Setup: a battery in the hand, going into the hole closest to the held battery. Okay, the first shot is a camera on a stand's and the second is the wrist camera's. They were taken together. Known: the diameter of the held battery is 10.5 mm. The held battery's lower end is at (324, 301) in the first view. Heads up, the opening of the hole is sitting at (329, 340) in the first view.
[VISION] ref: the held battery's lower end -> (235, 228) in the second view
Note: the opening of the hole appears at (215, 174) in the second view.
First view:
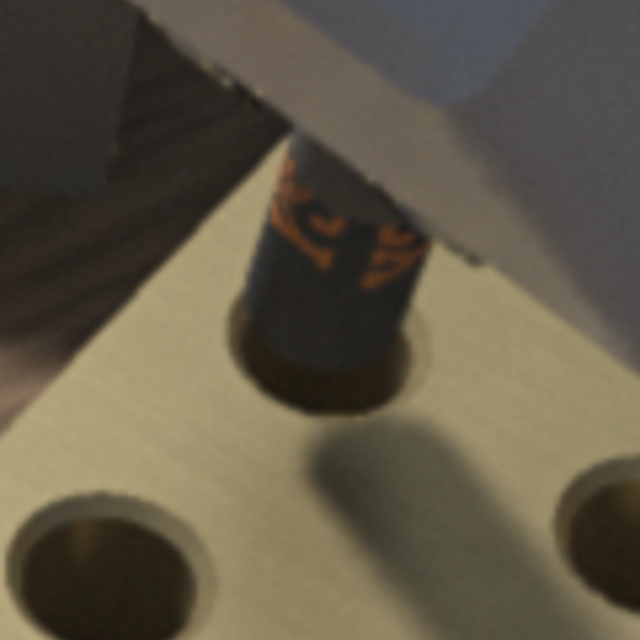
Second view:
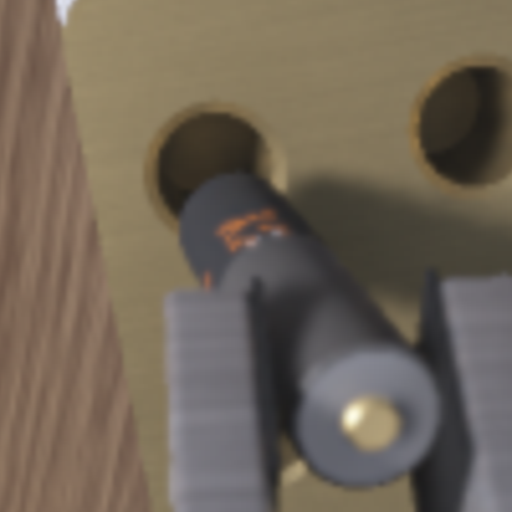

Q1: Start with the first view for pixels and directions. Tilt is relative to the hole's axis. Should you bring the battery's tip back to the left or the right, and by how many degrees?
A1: The right, 3°
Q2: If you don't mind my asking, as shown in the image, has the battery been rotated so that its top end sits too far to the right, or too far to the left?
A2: Its top end sits 3° too far to the right.
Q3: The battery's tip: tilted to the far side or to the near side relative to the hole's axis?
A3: far side
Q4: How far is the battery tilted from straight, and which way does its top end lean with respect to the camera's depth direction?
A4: 11 degrees, top end toward the camera
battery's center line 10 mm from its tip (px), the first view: (350, 225)
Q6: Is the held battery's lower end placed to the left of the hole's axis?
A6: yes
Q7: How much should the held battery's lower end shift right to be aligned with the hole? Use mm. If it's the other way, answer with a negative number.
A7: 1
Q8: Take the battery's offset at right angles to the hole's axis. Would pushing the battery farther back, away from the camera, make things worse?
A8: No
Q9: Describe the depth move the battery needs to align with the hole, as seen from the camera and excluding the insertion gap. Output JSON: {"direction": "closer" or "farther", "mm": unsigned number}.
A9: {"direction": "farther", "mm": 4}
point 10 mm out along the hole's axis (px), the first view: (352, 242)
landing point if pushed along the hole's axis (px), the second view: (230, 214)
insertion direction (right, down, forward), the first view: [-0.04, 0.62, 0.78]
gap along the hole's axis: 8 mm
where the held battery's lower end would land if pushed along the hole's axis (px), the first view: (305, 382)
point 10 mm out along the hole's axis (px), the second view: (220, 189)
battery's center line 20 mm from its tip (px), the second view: (285, 300)
